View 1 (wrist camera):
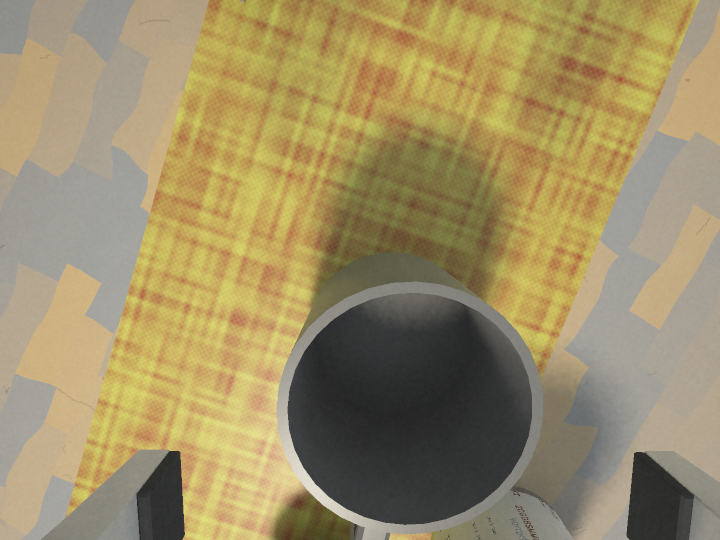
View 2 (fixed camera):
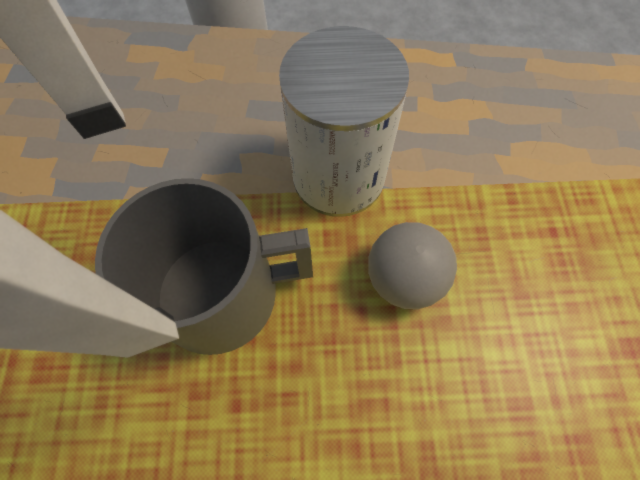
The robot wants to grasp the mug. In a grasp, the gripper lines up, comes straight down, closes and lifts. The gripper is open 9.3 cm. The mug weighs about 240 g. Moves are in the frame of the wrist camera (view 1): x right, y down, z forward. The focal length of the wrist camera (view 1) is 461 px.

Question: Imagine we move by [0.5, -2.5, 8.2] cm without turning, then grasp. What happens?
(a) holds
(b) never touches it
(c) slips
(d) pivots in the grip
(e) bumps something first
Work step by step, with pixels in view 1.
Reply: Open fingertips: [276, 325] and [517, 326]
Their height above the table: 5.5 cm
Way in: clear.
The fingers overlap it by 3.3 cm from their tips.
Width at the pads: 8.1 cm
Once gripped, the pads press on it about 10° from head-on.
Weight: about 240 g
Center of mass: [394, 372], 2.6 cm horizontally from the middle of where it's gripped
The pads can hold that.
Answer: a

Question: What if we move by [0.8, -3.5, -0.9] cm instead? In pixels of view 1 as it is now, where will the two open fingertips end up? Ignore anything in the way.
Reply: [206, 328] and [700, 330]

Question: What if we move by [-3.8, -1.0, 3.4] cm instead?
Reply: [94, 399] and [423, 400]
